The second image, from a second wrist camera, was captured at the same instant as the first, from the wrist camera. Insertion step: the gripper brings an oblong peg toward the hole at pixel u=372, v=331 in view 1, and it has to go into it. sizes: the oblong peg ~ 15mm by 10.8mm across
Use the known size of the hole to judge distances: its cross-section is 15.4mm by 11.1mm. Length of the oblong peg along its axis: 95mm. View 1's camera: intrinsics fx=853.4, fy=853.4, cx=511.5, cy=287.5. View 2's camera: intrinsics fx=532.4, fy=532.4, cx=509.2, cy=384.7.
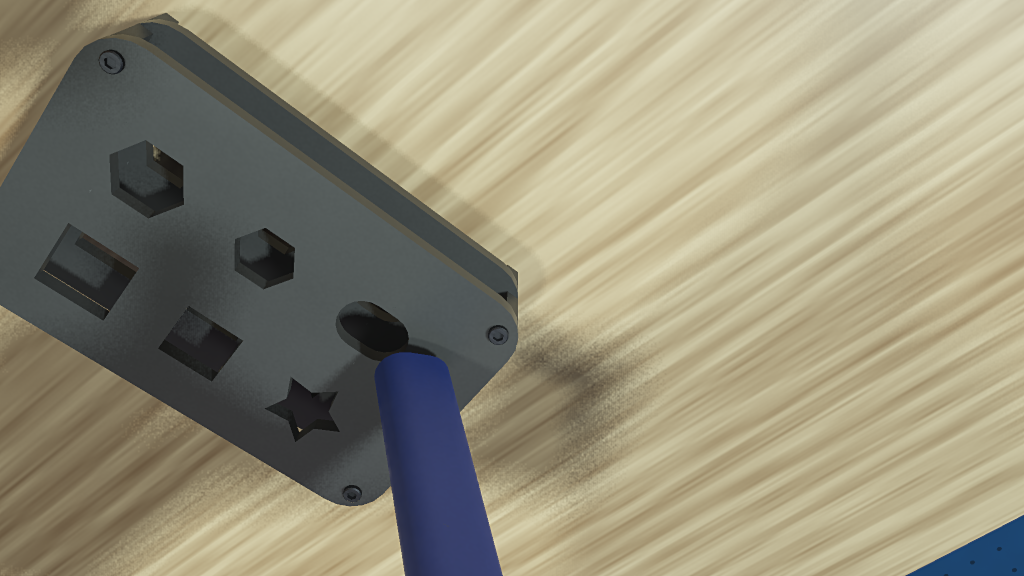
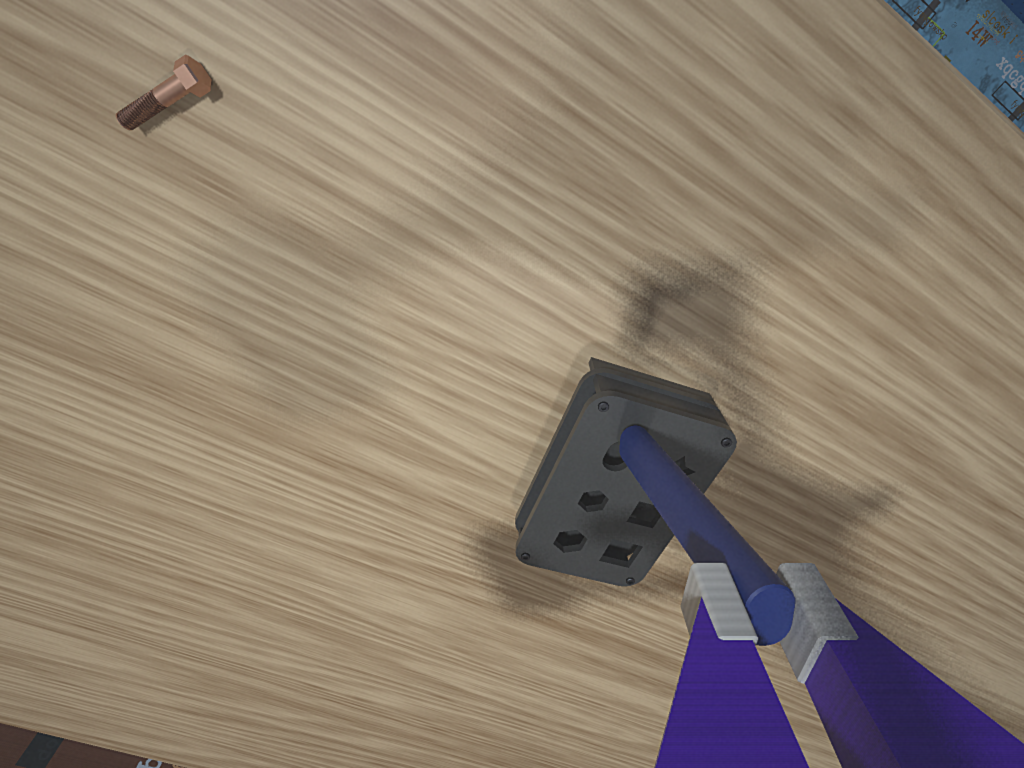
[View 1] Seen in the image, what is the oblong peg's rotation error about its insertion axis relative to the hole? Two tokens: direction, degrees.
anticlockwise 18.7

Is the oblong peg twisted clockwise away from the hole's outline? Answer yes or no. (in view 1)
No

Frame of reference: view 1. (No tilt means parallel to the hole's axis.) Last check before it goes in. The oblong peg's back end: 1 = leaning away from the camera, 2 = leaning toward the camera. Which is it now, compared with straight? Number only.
1

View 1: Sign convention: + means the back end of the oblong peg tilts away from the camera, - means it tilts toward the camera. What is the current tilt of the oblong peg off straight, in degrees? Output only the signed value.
+5.5

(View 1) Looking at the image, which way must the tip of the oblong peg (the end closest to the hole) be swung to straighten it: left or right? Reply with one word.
right

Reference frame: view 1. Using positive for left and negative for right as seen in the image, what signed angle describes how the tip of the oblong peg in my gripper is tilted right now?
15.5°

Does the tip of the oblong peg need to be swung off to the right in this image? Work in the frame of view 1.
Yes.

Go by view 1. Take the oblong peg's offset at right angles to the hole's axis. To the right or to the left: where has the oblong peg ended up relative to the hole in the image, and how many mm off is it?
To the right, 10 mm

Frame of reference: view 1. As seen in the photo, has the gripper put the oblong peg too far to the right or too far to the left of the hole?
It has put it too far to the right.

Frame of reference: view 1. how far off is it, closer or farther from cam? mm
farther, 4 mm

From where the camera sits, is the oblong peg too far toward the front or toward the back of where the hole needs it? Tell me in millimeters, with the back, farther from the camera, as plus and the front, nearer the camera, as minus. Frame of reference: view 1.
+4 mm
